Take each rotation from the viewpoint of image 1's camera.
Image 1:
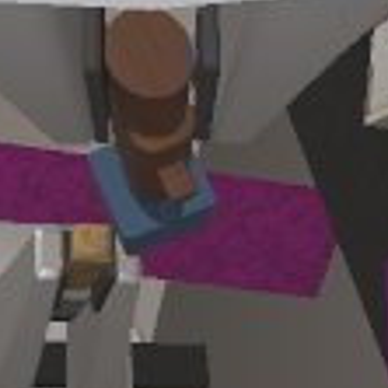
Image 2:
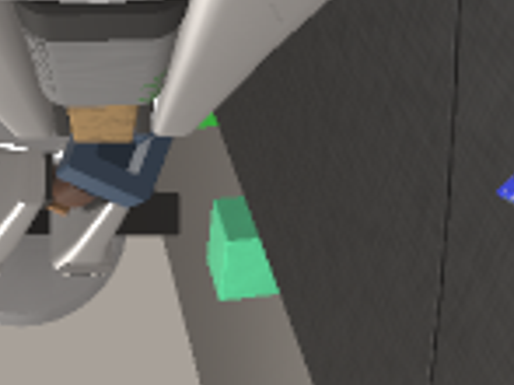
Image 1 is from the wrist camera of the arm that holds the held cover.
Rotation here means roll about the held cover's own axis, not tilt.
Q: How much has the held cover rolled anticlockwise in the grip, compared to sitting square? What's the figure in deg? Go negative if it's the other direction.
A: 23
